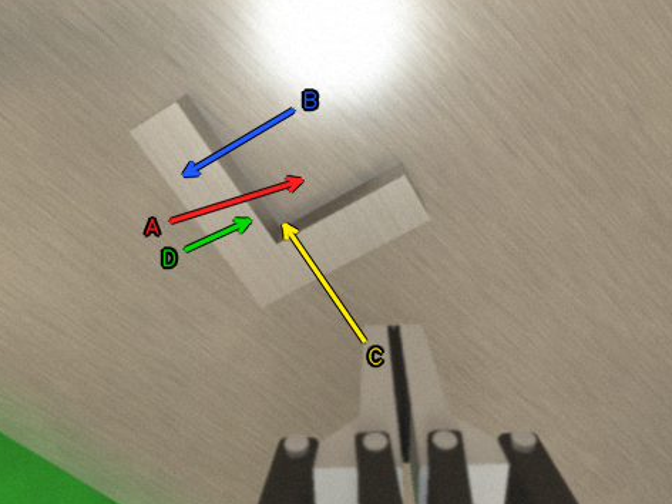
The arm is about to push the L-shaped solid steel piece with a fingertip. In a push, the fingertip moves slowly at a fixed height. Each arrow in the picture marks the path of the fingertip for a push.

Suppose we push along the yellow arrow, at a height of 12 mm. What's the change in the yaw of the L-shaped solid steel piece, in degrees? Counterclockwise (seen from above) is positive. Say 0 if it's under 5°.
0
